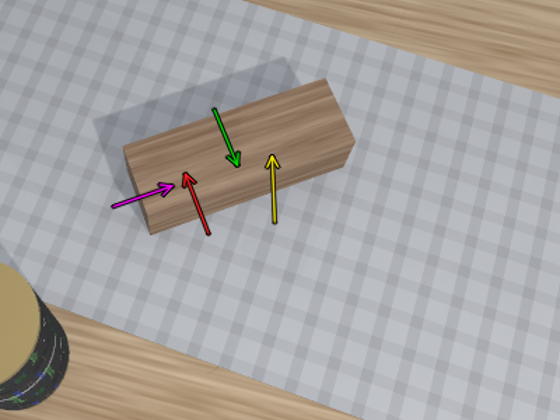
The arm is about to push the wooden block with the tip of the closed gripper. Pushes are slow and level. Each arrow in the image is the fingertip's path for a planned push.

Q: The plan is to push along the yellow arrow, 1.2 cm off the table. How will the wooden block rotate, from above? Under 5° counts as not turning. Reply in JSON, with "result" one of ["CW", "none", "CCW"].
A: {"result": "CCW"}
